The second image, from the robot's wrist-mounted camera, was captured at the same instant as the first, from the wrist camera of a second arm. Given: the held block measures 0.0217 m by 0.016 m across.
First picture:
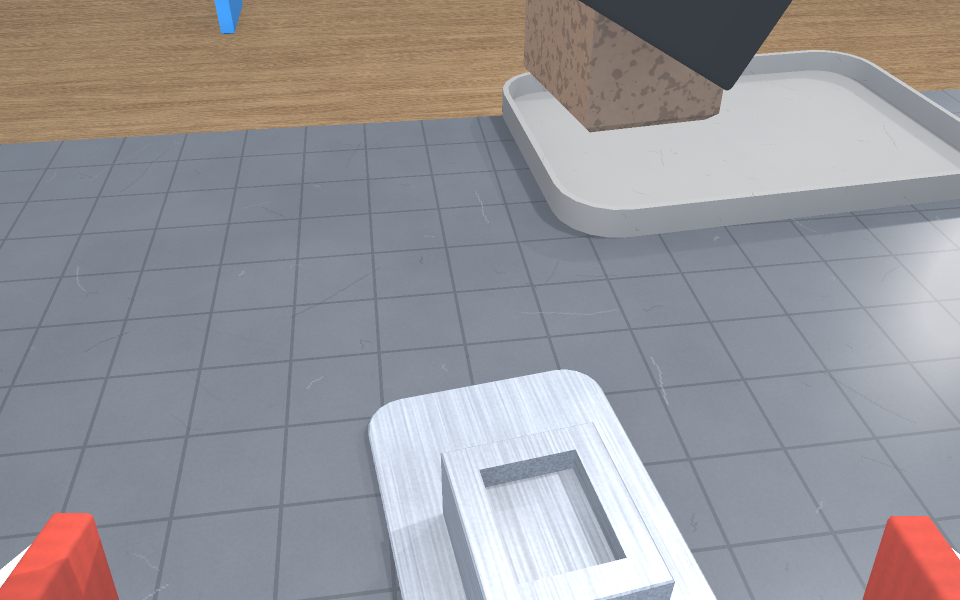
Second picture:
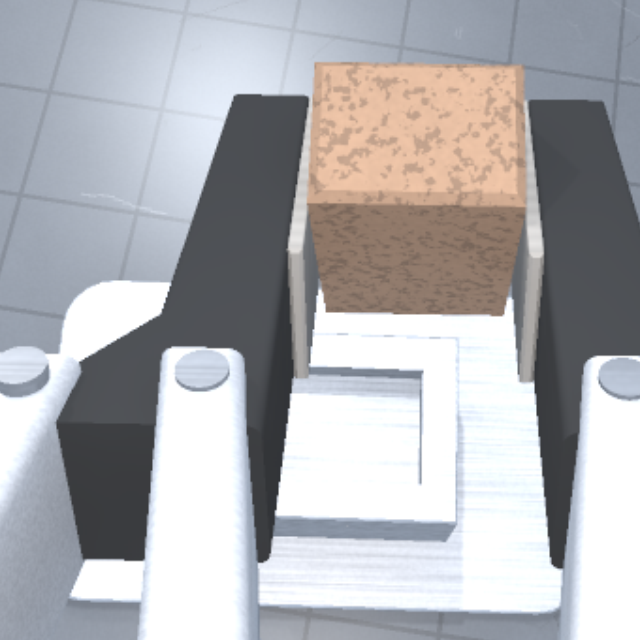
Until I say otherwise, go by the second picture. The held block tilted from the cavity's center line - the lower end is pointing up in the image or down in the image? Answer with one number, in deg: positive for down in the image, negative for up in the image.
1
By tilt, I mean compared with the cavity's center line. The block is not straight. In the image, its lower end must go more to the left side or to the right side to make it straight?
left
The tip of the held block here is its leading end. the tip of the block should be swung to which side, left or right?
left
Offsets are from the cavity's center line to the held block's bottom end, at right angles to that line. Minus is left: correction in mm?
-5.4 mm
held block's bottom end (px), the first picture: [613, 95]
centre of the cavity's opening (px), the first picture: [549, 511]
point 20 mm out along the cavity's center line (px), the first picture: [556, 445]
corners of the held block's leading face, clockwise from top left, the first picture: [532, 75], [632, 66], [705, 119], [589, 132]
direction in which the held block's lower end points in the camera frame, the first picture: [0.00, 0.82, 0.57]
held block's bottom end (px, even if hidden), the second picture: [415, 255]
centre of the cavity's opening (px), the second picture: [349, 423]
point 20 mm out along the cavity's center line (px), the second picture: [352, 397]
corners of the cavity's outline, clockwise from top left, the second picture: [279, 364], [423, 370], [421, 484], [272, 479]
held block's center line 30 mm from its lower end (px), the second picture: [417, 152]
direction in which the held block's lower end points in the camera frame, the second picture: [0.00, 0.42, 0.91]
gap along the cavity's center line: 0.0902 m
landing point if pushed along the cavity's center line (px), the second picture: [378, 423]
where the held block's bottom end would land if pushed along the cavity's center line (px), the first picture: [559, 533]
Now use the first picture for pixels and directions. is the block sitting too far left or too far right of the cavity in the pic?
too far right
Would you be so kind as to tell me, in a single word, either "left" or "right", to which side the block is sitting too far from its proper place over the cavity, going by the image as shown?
right
